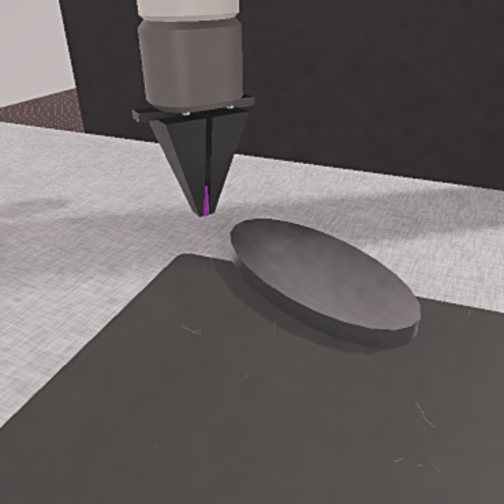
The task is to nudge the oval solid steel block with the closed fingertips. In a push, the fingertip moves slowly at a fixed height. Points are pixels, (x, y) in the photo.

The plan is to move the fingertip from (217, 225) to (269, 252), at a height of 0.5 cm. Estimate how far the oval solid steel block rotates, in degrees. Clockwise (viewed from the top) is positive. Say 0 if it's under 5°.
0
